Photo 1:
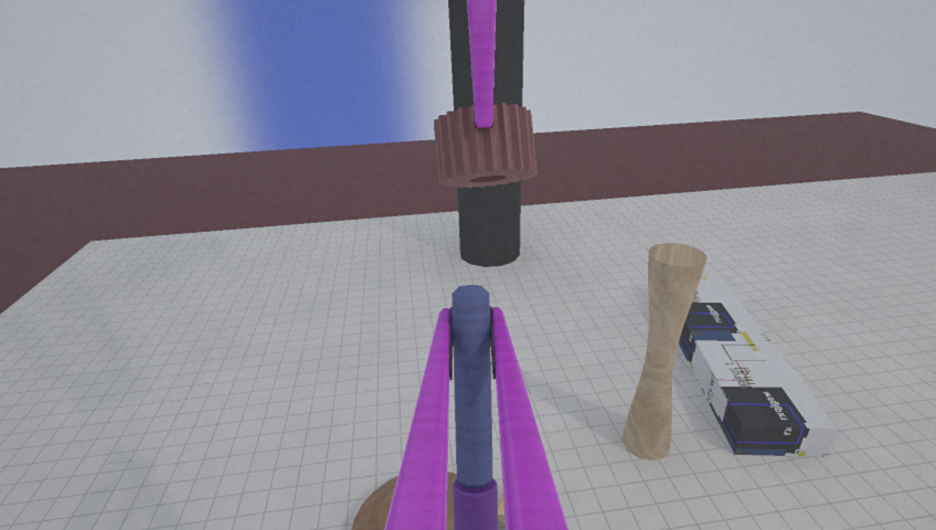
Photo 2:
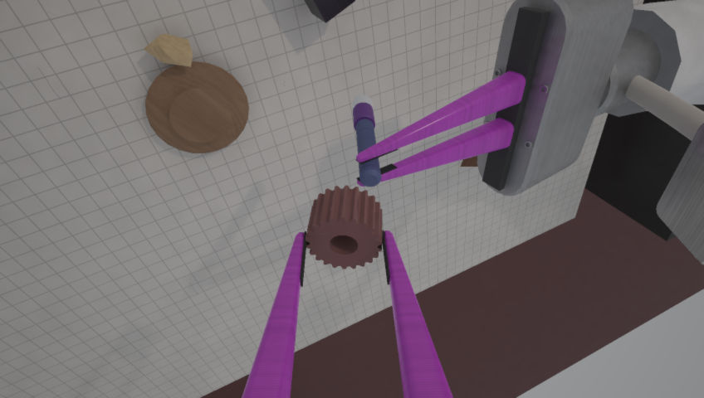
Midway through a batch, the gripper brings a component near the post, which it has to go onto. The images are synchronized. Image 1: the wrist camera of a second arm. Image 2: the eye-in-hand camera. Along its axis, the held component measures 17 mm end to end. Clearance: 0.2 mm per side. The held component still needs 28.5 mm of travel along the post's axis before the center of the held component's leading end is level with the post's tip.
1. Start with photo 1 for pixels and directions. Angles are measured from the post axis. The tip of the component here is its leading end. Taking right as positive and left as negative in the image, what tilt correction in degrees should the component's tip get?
-4°

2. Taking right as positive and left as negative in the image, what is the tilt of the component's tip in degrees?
4°

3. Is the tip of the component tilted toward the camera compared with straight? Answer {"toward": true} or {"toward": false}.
{"toward": true}

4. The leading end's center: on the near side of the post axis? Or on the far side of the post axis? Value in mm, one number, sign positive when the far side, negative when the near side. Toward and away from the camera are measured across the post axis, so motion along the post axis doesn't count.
11.1

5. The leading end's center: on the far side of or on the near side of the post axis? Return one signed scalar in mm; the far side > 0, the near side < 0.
11.1

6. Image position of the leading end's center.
(487, 179)

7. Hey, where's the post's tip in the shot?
(470, 286)

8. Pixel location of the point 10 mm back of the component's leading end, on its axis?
(484, 143)

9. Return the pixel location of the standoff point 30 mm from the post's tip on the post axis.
(467, 170)

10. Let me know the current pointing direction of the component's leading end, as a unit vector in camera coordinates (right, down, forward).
[0.09, 1.00, 0.00]

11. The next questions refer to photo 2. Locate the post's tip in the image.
(370, 180)

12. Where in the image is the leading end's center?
(347, 212)

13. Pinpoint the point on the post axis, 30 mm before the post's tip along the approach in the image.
(375, 224)

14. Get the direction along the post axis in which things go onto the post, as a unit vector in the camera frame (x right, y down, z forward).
[-0.03, -0.61, 0.79]

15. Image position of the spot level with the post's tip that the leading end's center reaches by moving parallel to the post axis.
(345, 171)

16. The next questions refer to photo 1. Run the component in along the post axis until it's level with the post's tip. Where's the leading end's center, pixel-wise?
(489, 280)

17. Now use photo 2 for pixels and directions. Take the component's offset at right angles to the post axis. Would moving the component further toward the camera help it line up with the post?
No

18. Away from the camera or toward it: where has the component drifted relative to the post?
Toward it

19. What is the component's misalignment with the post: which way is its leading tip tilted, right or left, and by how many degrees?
Right, 5 degrees
